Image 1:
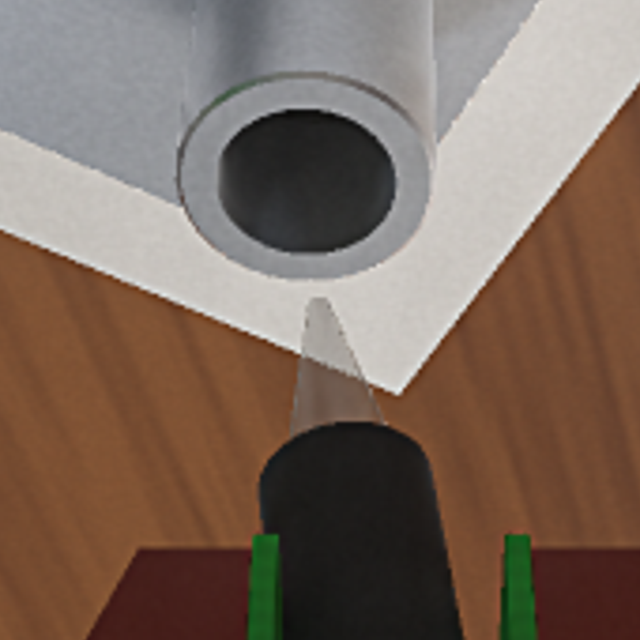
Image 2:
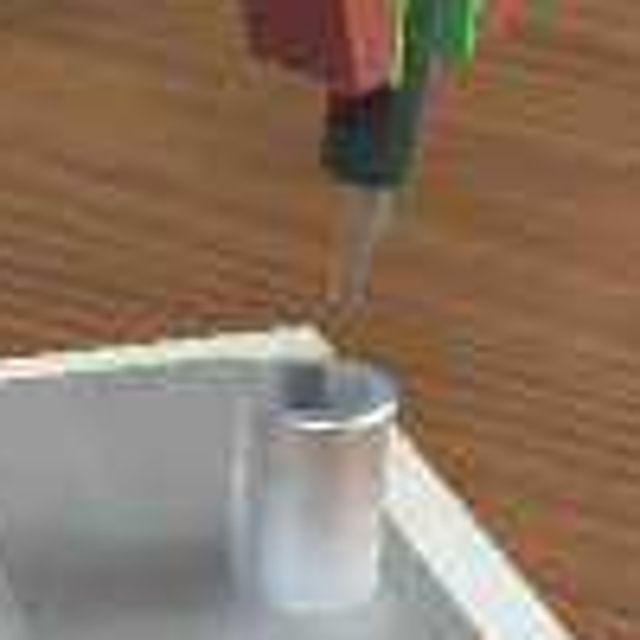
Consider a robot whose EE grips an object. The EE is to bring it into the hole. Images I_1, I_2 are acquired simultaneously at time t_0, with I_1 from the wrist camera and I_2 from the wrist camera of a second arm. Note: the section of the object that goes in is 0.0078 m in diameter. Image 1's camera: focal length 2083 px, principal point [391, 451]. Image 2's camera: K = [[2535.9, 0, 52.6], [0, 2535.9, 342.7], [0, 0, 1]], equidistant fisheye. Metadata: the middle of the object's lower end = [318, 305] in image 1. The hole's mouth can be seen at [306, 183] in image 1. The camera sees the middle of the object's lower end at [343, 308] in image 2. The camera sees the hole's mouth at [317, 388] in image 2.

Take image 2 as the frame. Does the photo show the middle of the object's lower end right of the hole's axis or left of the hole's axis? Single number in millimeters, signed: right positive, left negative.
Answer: 2
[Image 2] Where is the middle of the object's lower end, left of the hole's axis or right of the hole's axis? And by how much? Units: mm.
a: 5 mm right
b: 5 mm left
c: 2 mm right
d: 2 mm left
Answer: c
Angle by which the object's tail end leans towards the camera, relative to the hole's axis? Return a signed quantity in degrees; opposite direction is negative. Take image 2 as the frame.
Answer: -5.6
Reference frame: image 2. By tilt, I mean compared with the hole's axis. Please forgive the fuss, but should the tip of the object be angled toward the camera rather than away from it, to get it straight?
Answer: No
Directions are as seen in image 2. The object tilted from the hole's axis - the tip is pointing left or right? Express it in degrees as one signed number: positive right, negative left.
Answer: -4.1
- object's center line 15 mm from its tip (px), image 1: [341, 454]
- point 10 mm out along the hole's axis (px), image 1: [302, 271]
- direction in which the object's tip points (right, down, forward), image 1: [-0.12, -0.69, 0.71]
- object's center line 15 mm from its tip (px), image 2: [362, 190]
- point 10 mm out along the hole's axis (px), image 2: [323, 314]
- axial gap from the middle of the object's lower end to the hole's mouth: 11 mm
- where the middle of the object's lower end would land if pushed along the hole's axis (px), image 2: [336, 391]
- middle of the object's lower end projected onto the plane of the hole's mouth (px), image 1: [322, 206]
